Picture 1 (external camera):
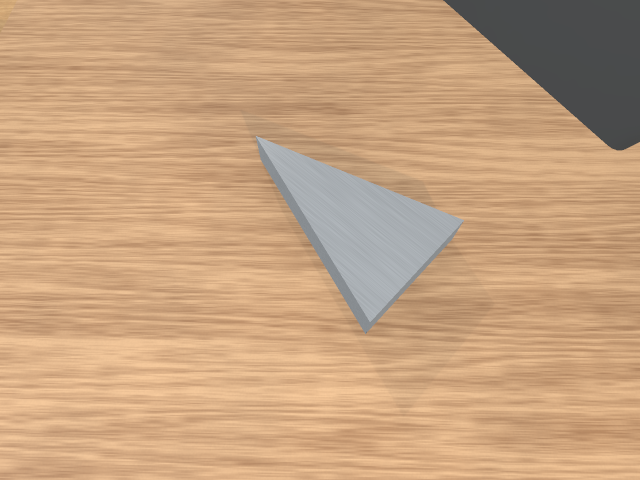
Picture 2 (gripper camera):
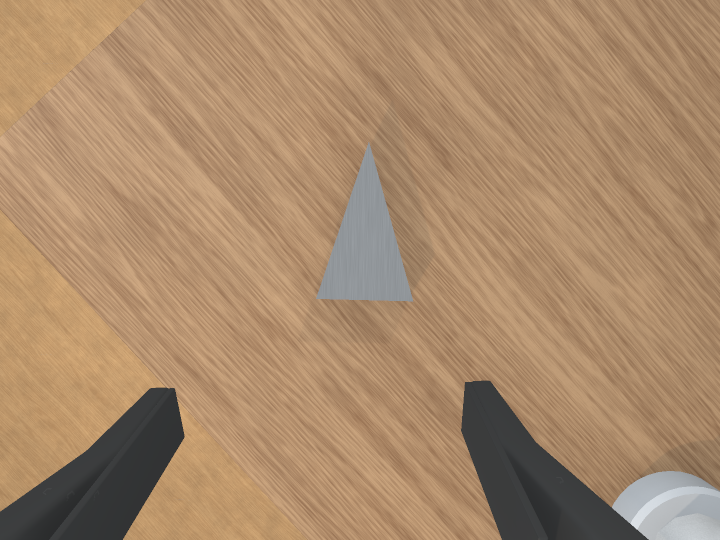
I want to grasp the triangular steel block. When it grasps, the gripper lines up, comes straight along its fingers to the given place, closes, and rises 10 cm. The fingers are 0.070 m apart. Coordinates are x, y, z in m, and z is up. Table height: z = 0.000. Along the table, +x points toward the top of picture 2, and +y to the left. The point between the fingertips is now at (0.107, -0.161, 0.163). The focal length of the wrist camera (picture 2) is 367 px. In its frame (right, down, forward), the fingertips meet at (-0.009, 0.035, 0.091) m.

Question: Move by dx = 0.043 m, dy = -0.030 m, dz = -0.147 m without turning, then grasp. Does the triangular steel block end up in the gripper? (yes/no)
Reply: no

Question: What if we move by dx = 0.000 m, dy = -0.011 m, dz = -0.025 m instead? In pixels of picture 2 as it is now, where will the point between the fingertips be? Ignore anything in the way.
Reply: (363, 375)

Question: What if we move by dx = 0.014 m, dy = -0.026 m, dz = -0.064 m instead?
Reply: (399, 312)
